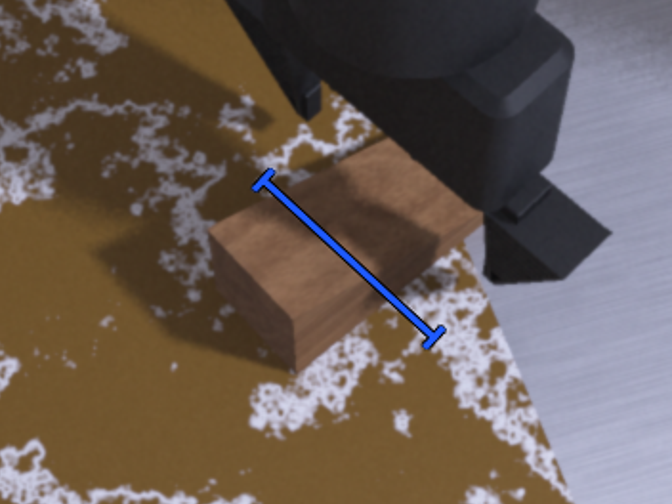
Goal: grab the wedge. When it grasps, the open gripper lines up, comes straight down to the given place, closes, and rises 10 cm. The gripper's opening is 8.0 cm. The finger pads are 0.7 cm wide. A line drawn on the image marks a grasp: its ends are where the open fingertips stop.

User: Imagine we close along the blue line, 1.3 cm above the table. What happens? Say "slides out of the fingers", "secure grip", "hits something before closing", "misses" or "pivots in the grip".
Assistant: secure grip
